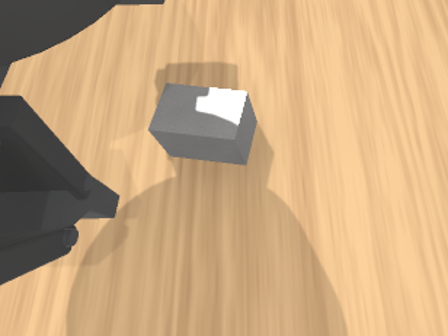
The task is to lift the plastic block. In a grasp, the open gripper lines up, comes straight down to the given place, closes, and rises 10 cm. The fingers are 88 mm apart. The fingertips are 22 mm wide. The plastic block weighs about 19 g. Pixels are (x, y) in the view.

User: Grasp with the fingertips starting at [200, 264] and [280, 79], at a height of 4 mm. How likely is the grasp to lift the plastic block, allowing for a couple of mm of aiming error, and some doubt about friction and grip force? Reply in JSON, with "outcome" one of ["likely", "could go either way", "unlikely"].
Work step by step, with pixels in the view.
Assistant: Way in: clear.
The fingers overlap it by 22 mm from their tips.
Width at the pads: 22 mm
Once gripped, the pads press on it head-on.
Weight: about 19 g
Center of mass: [207, 125], 15 mm horizontally from the middle of where it's gripped
The pads can hold that.
Answer: {"outcome": "likely"}
